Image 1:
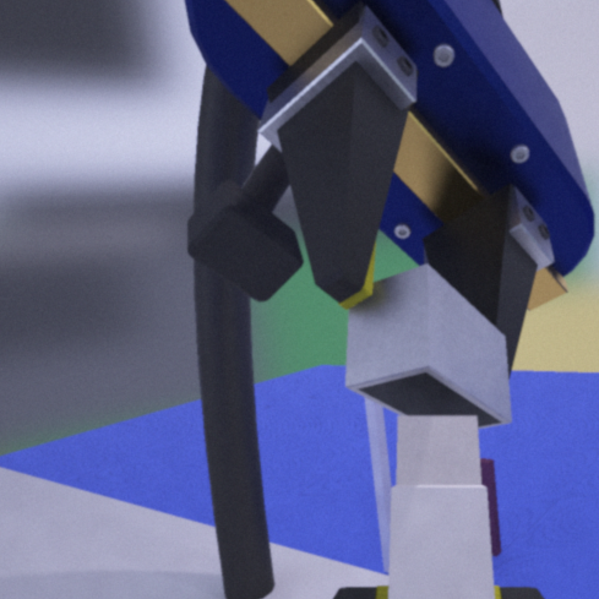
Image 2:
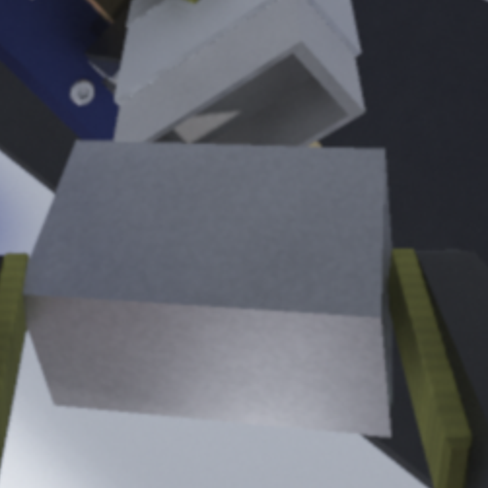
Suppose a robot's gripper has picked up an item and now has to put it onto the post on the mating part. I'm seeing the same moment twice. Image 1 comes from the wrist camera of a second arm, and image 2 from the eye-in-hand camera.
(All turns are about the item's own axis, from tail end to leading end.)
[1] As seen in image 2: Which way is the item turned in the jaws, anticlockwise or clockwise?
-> Anticlockwise
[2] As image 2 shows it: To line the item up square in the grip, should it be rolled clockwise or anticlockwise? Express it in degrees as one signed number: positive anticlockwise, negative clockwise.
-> -9.0
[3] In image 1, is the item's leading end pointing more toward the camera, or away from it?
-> Toward
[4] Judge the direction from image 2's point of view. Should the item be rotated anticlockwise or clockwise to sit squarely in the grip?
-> Clockwise
